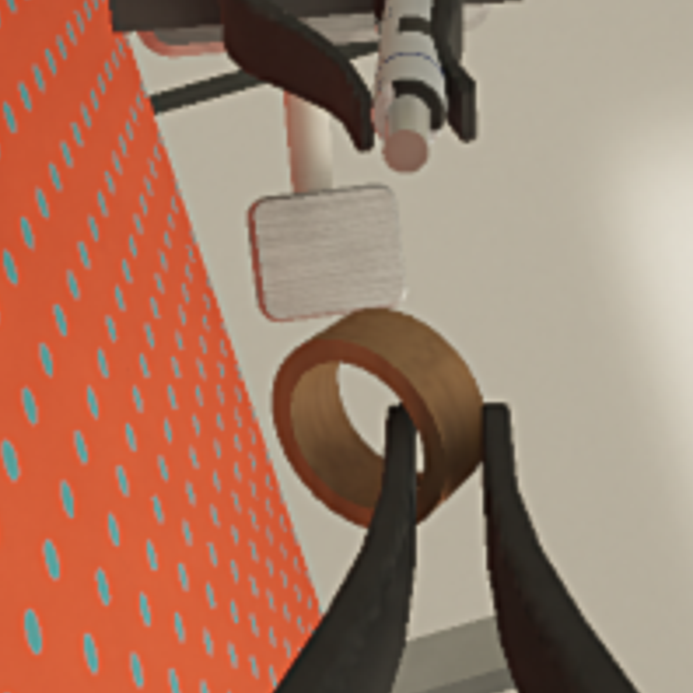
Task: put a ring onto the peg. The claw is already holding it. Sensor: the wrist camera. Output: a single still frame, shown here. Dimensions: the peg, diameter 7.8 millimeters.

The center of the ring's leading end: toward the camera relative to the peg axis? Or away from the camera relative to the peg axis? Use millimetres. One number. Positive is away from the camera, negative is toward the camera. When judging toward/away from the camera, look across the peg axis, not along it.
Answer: +10

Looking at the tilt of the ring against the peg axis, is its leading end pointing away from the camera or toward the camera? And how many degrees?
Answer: toward, 2.0°

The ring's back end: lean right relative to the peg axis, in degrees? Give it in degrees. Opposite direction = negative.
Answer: -32.3

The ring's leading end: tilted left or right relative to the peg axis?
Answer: right

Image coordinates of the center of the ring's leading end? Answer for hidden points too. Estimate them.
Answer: [400, 400]

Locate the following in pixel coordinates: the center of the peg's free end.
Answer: [405, 151]

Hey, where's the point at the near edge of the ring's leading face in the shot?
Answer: [403, 311]

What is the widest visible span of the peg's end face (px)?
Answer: 47 px

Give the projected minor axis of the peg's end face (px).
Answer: 44 px

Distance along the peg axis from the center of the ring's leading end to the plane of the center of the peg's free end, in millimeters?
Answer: 64 mm

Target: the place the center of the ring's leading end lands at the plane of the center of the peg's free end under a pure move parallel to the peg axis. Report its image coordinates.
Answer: [409, 207]
